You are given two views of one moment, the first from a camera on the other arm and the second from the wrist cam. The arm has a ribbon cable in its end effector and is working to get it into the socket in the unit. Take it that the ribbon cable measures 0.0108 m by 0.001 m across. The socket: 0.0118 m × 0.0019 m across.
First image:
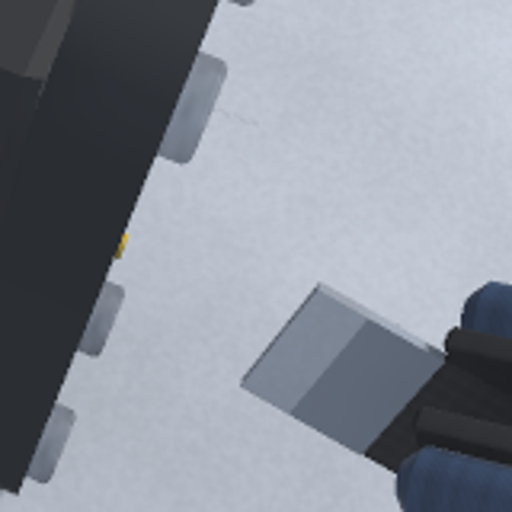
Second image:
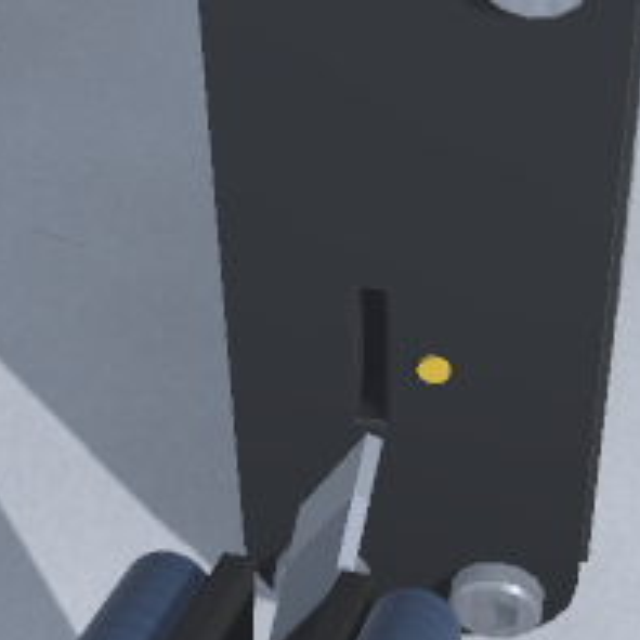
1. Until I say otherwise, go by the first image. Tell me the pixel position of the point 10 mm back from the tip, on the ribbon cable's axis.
[402, 405]
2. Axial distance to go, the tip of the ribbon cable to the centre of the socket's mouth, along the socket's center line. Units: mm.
13 mm
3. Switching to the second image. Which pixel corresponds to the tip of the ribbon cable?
[340, 474]
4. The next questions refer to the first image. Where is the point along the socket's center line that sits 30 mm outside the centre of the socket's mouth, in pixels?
[493, 452]
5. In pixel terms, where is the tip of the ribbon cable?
[279, 335]
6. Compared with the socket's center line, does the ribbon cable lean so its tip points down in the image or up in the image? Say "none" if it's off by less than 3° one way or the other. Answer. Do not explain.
up
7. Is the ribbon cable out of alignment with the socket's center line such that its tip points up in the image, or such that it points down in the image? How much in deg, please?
up, 7.4°
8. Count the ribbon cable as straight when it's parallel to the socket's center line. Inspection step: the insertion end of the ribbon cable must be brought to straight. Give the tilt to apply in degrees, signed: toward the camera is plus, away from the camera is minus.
-7.0°
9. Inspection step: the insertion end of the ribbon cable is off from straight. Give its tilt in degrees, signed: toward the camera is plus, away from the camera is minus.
7.0°
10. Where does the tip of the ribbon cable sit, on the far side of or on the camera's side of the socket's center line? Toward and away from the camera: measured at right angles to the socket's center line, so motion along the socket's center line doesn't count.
camera's side
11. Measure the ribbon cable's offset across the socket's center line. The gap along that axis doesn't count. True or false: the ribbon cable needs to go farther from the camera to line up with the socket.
True
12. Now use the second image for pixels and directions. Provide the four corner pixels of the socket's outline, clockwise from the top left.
[352, 289], [384, 293], [384, 424], [355, 420]
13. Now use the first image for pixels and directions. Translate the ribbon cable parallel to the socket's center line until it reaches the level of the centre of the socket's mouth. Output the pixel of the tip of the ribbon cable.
[111, 266]
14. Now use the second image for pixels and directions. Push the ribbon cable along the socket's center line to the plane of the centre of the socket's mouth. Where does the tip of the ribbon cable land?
[369, 314]
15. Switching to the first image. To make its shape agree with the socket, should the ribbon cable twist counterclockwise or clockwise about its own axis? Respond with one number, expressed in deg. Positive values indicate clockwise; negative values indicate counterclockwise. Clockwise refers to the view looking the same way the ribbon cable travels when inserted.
-24.3
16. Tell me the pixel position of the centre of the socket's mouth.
[101, 290]
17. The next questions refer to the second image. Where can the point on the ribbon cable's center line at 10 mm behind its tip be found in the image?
[305, 625]
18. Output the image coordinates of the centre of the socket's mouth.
[369, 359]
